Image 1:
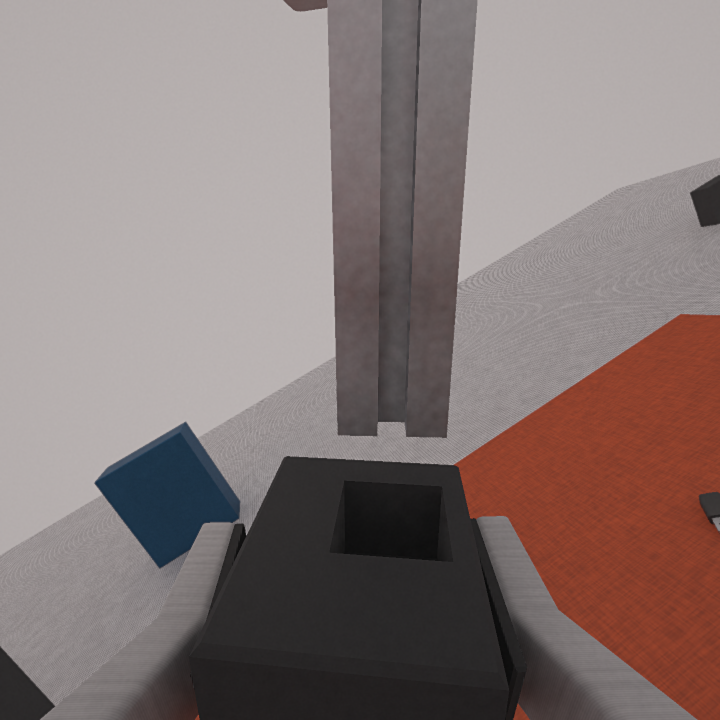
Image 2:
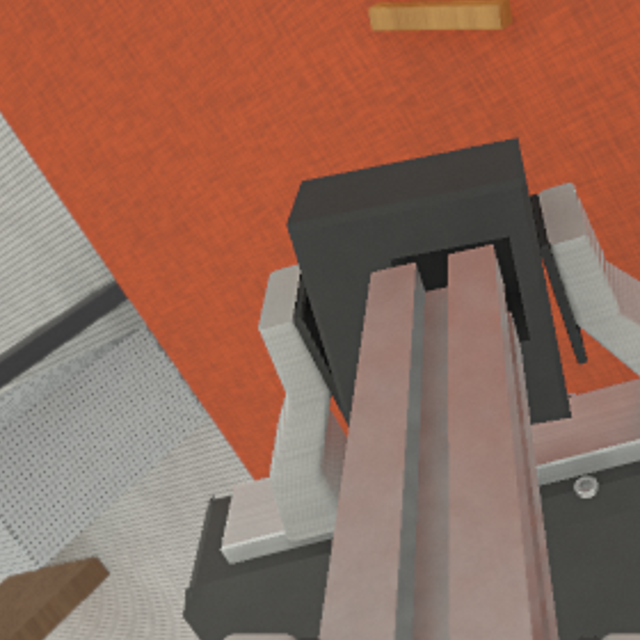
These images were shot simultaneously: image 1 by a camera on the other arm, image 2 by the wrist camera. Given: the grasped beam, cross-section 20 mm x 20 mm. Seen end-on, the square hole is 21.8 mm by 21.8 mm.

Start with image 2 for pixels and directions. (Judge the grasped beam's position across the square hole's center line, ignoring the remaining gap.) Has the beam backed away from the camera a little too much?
No
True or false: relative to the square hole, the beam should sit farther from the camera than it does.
True
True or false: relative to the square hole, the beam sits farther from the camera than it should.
False
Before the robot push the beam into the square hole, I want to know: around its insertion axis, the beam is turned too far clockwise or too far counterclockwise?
Too far counterclockwise
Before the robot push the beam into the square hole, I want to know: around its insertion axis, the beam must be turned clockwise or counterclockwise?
Clockwise
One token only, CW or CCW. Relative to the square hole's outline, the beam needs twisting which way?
CW
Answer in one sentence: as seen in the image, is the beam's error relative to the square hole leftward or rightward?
Its error is leftward.
